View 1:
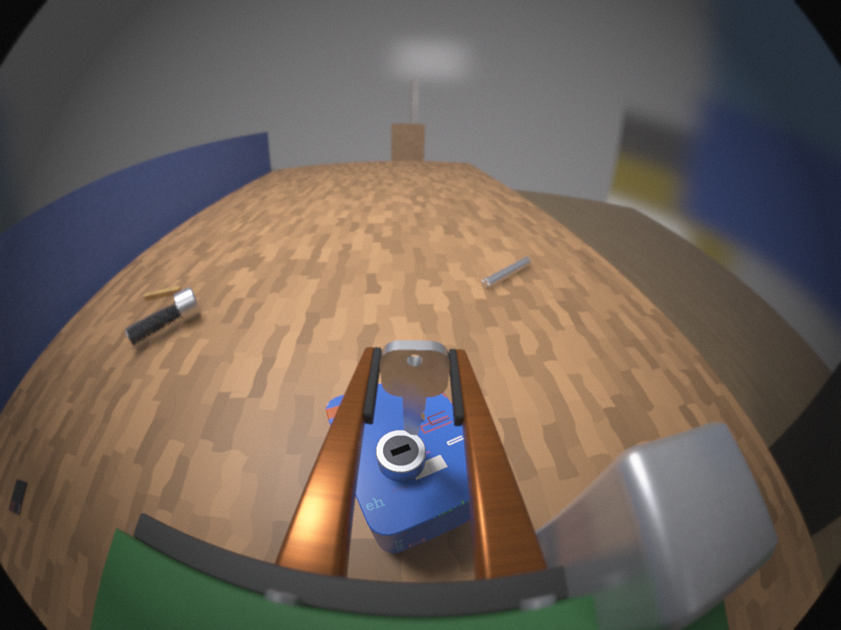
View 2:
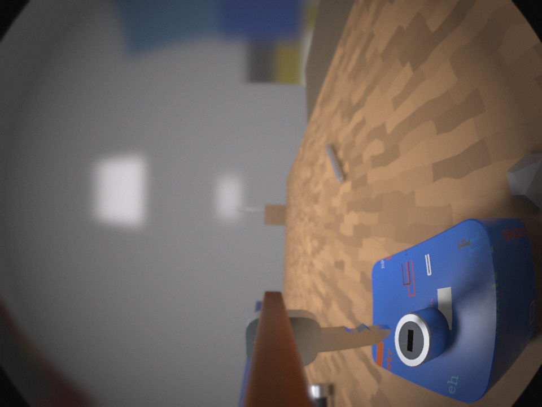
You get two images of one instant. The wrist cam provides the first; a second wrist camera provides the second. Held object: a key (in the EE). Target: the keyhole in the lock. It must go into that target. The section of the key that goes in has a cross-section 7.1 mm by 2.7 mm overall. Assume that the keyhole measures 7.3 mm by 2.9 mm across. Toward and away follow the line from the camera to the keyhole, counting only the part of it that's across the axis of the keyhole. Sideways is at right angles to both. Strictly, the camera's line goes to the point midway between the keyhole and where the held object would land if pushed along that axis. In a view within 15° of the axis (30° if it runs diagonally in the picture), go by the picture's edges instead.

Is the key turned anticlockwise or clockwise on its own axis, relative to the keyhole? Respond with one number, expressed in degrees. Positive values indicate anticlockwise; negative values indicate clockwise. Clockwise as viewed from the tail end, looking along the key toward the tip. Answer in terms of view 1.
-26
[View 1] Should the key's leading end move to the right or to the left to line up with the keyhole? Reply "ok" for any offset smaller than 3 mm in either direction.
Left
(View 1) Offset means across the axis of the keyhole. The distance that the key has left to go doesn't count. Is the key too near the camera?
No
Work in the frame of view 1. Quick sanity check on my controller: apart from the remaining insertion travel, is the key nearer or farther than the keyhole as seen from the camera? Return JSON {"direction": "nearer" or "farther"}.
{"direction": "farther"}
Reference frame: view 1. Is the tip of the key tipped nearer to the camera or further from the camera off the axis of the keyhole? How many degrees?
Nearer, 1°
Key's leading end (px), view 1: (414, 431)
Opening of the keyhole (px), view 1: (400, 450)
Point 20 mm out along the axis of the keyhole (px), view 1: (399, 420)
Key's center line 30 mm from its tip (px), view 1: (414, 372)
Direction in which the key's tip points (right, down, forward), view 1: [-0.02, 0.82, 0.57]
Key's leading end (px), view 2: (388, 329)
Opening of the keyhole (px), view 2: (410, 340)
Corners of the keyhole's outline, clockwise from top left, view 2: (408, 329), (413, 330), (412, 352), (406, 350)
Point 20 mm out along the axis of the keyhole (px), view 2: (353, 355)
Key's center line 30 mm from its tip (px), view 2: (285, 341)
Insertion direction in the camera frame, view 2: [1.00, 0.04, 0.00]
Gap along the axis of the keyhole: 9 mm
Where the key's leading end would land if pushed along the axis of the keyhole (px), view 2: (410, 323)
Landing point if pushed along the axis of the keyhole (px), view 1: (414, 443)
